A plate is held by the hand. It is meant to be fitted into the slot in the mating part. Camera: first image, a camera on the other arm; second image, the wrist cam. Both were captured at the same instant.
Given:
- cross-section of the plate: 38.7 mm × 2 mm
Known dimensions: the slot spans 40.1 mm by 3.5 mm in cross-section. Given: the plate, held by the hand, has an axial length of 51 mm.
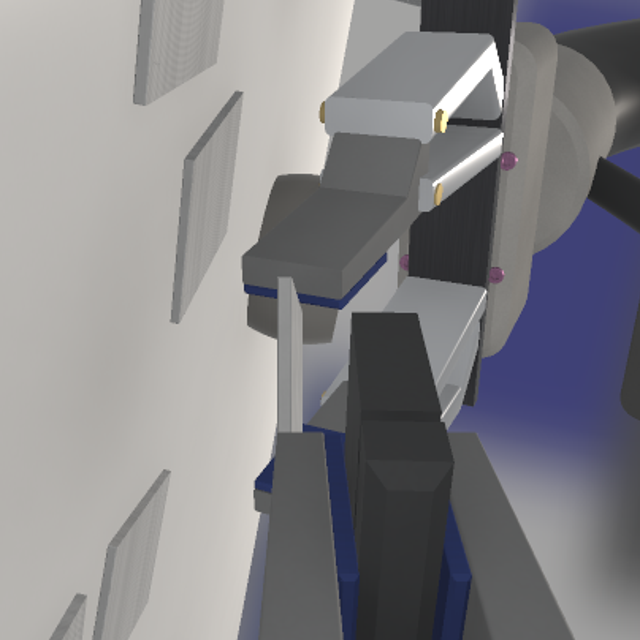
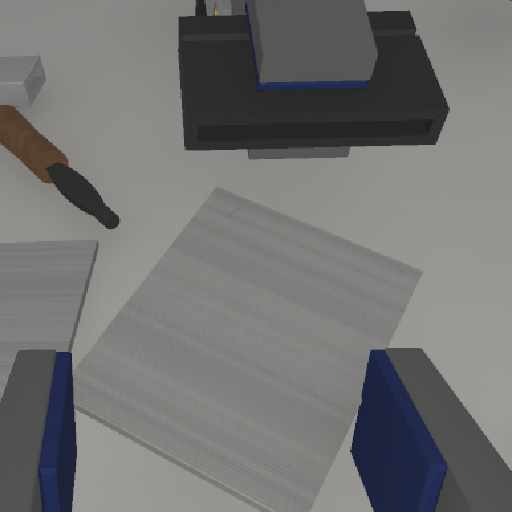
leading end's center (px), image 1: [284, 412]
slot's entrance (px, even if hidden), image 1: [373, 467]
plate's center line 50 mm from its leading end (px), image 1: [297, 409]
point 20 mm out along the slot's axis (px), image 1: [364, 388]
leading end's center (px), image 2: [314, 230]
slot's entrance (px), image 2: [313, 130]
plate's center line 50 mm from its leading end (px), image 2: [175, 453]
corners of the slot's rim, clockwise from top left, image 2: [197, 125], [433, 119], [427, 135], [197, 141]
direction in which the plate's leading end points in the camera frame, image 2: [0.51, -0.68, 0.52]
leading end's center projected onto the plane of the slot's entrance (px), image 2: [304, 180]
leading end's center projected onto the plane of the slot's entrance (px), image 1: [281, 463]
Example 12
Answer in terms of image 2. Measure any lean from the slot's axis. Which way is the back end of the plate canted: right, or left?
It's canted left.
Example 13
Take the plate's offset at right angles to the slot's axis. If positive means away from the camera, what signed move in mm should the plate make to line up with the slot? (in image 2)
-11 mm
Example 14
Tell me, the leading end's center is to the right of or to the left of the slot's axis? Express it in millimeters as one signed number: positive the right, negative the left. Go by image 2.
-3
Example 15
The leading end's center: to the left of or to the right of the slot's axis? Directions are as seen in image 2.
left
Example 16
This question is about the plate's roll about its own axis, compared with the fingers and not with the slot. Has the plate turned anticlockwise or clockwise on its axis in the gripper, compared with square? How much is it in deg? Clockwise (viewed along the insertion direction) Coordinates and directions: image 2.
clockwise, 0.3 degrees
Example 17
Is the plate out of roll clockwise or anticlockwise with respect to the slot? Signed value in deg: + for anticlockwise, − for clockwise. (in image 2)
-1.8
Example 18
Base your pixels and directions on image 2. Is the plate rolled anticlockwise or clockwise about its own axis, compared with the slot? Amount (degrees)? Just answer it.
clockwise, 1.8 degrees
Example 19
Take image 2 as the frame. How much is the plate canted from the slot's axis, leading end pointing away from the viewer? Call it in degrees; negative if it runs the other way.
12.9
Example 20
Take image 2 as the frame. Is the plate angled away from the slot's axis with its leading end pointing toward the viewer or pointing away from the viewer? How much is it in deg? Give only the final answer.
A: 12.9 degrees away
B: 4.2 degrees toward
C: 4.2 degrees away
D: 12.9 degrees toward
A
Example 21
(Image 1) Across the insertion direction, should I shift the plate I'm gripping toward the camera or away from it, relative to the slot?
I should shift it away from the camera.
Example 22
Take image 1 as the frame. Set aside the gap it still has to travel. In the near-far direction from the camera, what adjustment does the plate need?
Move it farther from the camera.
